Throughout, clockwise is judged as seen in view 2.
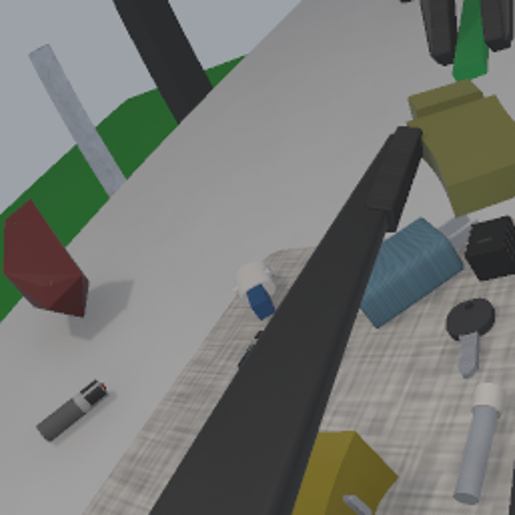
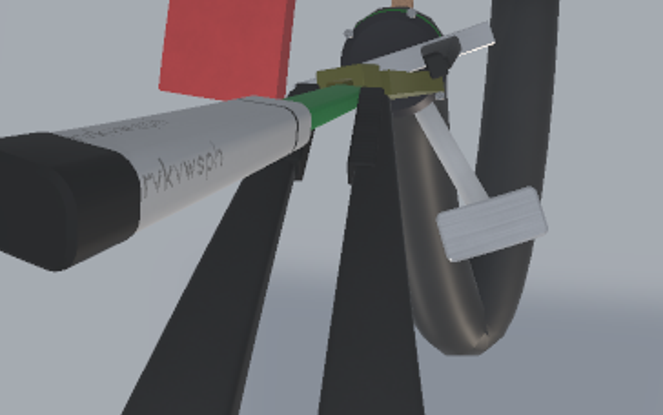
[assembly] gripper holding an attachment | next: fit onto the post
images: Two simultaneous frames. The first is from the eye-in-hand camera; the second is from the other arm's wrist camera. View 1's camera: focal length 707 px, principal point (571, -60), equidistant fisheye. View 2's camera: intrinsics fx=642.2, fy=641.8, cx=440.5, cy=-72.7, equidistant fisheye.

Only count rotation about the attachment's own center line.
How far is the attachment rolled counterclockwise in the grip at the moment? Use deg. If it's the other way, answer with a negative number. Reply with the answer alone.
-12.6
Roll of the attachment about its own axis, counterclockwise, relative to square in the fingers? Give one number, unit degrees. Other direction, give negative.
-12.6
